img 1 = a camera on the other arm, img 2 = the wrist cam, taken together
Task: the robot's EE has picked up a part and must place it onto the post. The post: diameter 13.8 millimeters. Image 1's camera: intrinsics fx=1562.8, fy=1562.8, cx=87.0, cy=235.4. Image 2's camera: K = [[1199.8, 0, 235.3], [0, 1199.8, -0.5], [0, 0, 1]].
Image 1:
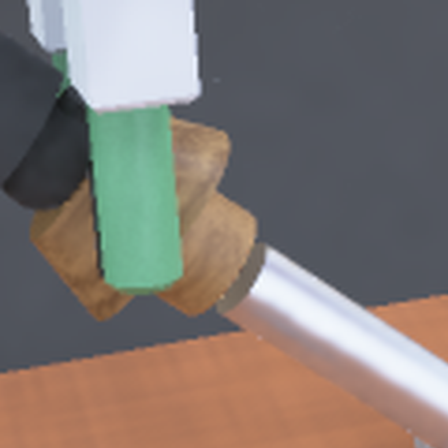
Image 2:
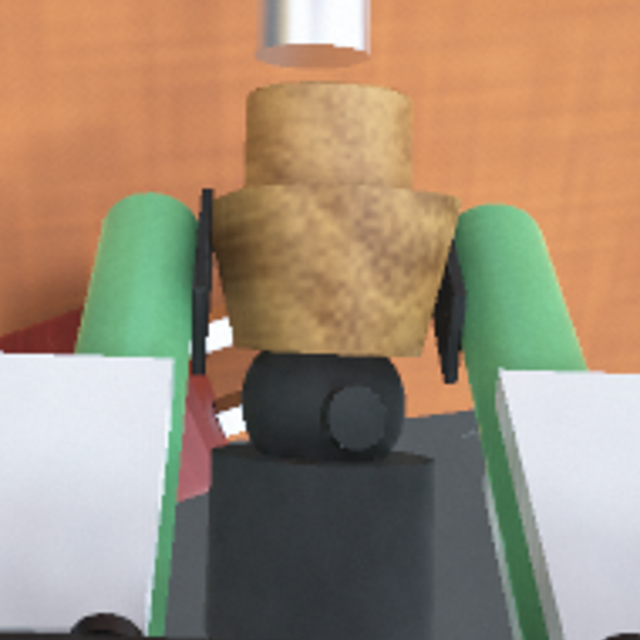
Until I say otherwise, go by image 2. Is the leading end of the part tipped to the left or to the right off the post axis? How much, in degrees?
0.8° right

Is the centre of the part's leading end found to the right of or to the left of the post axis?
right

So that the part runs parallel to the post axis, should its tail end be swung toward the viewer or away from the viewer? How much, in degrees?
0.1° toward
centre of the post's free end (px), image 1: (240, 277)
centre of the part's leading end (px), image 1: (220, 265)
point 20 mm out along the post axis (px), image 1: (143, 214)
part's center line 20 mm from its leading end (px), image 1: (121, 201)
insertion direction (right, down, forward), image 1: [0.81, 0.51, 0.27]
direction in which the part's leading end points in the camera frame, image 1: [0.82, 0.52, 0.25]
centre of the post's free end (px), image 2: (312, 56)
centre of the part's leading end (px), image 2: (329, 97)
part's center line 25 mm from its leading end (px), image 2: (324, 315)
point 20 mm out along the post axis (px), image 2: (310, 226)
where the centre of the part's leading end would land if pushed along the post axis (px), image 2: (329, 57)
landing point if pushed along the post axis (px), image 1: (244, 280)
